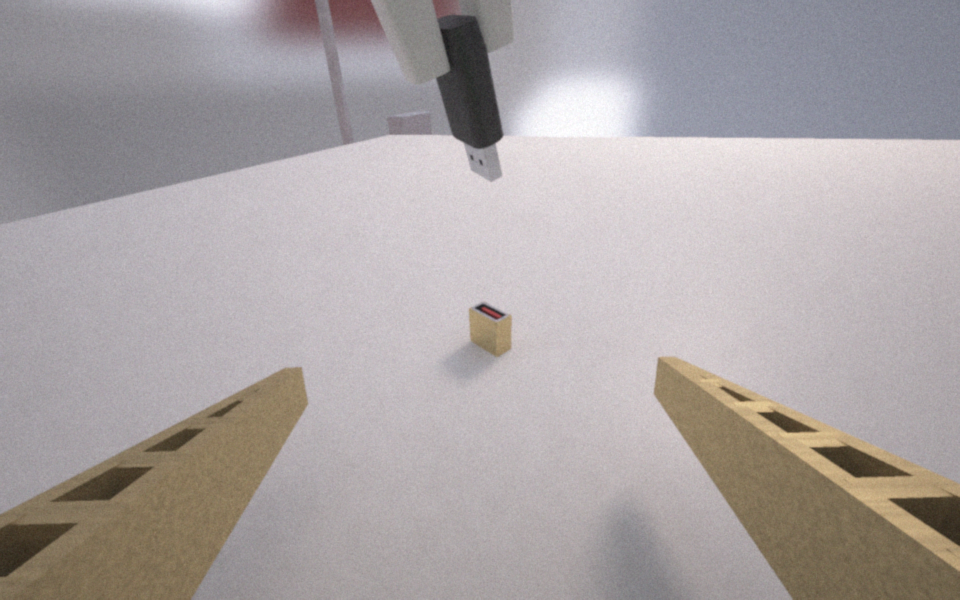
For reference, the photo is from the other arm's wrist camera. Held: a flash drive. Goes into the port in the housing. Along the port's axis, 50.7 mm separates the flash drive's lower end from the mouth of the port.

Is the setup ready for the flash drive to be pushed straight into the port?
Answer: No. Tilt the flash drive's top 11° right and 17° away from the camera, pivoting on its tip. Roll it 12° counterclockwise, as seen from its top. Then push it straight in.

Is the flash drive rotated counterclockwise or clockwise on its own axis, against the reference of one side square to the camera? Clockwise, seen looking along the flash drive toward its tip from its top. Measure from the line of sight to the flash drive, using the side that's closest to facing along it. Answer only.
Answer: Counterclockwise

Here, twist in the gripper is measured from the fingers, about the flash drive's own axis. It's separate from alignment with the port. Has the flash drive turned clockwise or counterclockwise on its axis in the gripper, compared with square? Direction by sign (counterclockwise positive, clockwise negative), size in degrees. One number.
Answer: 1

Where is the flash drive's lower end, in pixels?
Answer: (486, 173)

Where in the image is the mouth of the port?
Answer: (489, 311)

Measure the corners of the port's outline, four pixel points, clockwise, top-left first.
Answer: (473, 308), (483, 303), (506, 315), (496, 320)

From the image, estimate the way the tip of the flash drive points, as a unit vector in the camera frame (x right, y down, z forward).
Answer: [0.23, 0.67, 0.71]

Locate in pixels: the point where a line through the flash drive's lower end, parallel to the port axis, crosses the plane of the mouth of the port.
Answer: (490, 311)
